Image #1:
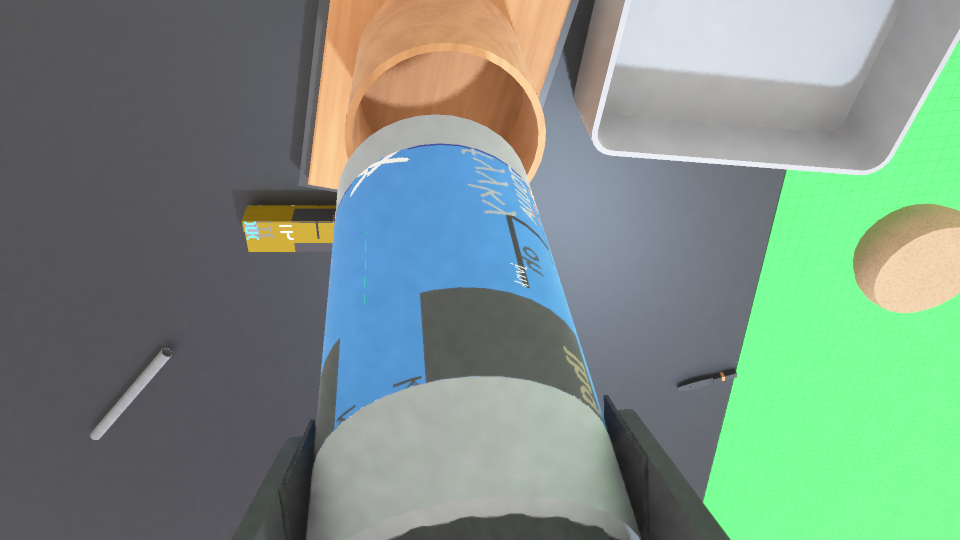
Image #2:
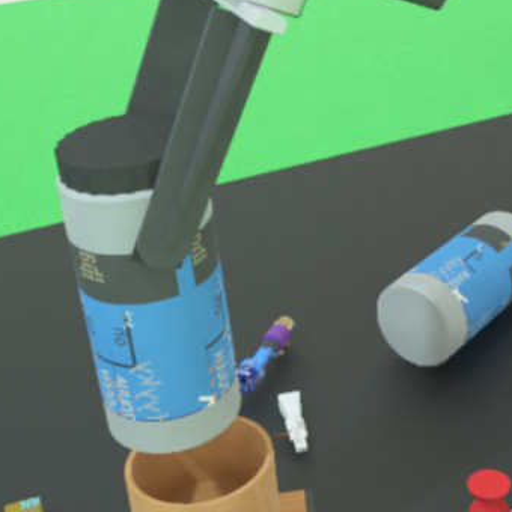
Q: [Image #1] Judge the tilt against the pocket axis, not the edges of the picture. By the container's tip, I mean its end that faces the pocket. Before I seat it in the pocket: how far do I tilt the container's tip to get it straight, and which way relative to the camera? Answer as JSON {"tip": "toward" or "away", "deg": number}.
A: {"tip": "away", "deg": 2}
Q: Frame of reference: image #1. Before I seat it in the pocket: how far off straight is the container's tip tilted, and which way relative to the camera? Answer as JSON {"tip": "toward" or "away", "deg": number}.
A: {"tip": "toward", "deg": 2}
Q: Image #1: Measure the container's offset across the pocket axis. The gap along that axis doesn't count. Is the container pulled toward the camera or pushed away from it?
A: pushed
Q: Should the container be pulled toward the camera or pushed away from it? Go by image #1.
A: pulled
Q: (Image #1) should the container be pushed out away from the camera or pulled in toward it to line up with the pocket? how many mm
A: pulled in toward the camera, 7.0 mm
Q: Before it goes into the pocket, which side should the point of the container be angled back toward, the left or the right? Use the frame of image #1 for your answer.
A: It should be angled back toward the right.
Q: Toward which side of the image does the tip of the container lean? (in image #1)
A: Left
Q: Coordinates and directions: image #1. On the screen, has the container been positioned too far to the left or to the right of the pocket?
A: It has been positioned too far to the left.
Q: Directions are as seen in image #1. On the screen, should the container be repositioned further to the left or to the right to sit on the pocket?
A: It should be repositioned further to the right.
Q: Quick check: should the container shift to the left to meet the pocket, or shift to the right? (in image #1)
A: It should shift to the right.
